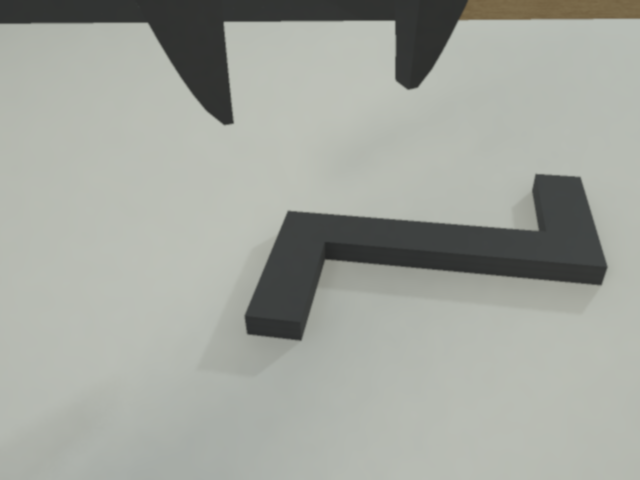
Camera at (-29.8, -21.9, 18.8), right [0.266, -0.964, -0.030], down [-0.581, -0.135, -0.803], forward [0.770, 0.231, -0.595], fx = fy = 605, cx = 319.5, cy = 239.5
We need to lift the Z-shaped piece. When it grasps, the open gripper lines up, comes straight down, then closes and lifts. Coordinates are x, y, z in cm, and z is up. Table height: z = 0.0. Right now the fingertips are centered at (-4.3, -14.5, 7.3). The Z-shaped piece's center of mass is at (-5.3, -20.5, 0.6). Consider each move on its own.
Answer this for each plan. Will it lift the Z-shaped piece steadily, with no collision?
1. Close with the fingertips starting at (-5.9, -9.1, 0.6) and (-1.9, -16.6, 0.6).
No.
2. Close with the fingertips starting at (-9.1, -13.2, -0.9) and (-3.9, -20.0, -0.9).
No.
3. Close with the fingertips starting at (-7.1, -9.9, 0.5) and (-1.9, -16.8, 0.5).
No.
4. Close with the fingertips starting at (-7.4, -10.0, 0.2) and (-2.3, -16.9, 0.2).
No.
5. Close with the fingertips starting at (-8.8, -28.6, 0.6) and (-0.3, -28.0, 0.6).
No.
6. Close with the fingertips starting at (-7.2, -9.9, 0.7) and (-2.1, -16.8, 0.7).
No.
